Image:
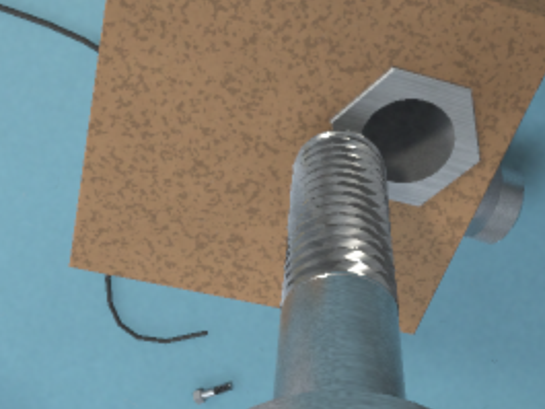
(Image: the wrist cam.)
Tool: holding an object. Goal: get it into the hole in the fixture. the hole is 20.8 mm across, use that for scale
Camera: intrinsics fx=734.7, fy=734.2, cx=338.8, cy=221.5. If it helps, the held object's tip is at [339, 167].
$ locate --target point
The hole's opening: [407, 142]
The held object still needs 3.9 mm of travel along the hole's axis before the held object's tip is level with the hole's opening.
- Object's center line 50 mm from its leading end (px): [339, 337]
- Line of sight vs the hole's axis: 30 degrees
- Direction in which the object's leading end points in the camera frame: [0.00, -0.60, 0.80]
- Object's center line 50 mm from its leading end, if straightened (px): [357, 330]
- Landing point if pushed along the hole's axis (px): [338, 158]
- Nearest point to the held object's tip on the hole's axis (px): [409, 151]
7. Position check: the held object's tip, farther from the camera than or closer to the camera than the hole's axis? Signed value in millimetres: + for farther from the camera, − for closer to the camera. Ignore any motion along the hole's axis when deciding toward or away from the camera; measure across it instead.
+0.7
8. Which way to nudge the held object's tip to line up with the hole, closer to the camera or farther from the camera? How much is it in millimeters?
Closer, 0.7 mm
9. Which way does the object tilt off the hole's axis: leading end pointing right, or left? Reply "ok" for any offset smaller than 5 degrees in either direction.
ok
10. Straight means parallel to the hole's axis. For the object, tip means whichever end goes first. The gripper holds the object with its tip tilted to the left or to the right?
The tip is tilted to the right.
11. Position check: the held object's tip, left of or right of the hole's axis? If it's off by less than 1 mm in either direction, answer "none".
Left
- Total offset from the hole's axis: 15.4 mm
